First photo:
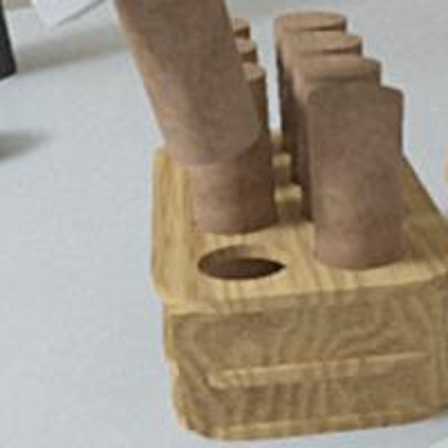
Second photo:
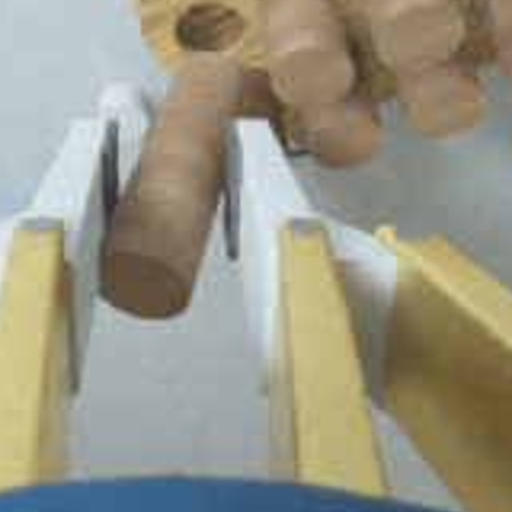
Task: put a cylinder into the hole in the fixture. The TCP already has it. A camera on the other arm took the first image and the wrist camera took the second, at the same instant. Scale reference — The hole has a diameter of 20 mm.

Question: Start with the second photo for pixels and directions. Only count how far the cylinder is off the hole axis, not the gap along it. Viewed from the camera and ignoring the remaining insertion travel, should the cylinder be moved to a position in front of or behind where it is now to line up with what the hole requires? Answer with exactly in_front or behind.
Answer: behind
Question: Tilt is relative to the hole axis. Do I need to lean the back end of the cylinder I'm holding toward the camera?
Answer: No.
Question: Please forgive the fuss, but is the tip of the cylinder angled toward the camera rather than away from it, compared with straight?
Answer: No
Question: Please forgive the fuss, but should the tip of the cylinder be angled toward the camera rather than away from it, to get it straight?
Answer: Yes
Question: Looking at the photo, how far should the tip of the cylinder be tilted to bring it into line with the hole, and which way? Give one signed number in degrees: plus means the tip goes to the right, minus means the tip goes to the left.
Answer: -14°
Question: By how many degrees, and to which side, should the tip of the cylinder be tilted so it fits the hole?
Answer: 14° to the left
